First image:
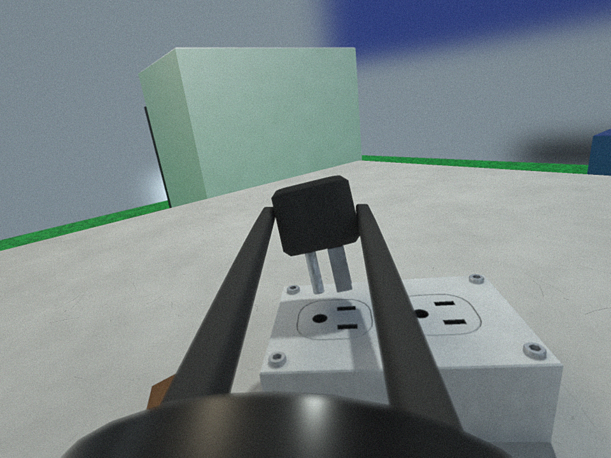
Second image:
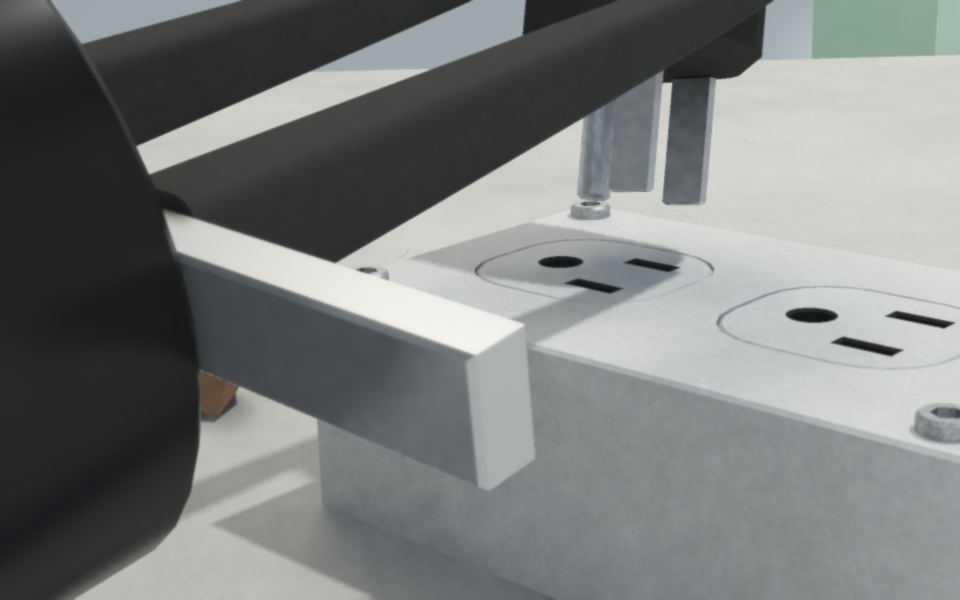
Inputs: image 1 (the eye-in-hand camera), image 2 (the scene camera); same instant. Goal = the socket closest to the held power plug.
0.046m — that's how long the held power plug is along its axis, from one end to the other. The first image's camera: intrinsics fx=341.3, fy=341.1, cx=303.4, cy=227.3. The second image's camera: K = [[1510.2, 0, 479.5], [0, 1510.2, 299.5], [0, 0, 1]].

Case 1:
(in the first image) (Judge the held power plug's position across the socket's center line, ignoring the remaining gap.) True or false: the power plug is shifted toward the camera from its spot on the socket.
False
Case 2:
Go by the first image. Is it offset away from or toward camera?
Away
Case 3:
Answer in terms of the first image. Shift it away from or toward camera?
Toward
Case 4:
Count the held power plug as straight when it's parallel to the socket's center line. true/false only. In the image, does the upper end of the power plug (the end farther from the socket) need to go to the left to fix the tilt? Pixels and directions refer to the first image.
false
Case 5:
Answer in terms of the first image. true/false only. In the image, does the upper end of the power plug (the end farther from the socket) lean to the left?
true
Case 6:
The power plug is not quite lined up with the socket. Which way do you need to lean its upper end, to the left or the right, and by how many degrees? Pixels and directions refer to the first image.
To the right, 7°
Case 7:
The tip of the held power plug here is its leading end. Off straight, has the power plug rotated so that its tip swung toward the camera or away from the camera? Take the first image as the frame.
Toward the camera
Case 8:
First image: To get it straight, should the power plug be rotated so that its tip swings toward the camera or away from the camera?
Away from the camera
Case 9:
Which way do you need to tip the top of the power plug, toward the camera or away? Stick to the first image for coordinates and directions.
toward
